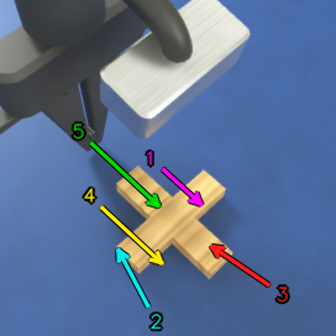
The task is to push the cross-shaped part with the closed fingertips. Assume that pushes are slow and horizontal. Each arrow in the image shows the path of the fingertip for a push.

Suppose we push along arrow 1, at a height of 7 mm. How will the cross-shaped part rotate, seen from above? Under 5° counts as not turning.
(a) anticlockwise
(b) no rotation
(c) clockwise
c
